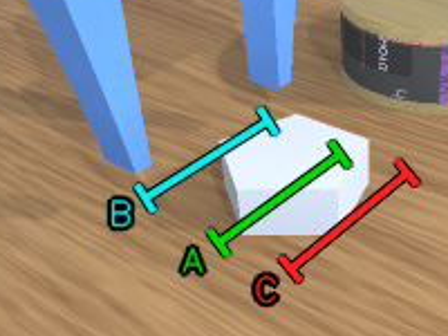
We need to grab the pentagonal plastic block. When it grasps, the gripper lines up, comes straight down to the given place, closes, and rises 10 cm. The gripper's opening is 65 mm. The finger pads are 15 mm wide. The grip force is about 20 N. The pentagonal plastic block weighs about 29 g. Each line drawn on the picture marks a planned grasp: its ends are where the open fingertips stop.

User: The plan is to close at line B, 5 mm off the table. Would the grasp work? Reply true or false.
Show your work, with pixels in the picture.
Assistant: Open fingertips: [145, 198] and [267, 121]
Way in: clear.
Between the pads: nothing. They close 4 mm to the side of it.
Answer: false
